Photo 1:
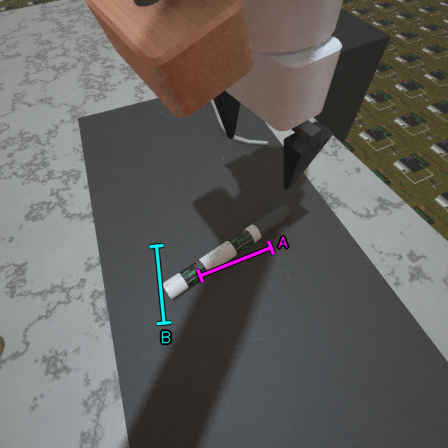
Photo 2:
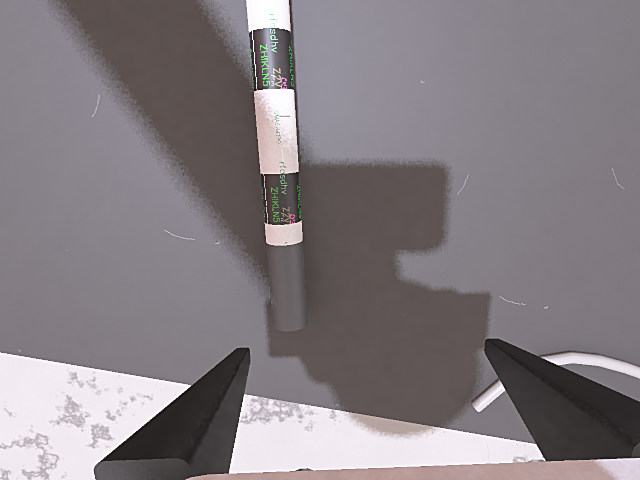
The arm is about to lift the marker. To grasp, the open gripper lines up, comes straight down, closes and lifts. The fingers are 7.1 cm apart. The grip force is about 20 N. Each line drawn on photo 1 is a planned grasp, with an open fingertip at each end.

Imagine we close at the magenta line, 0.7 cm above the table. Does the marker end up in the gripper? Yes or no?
No
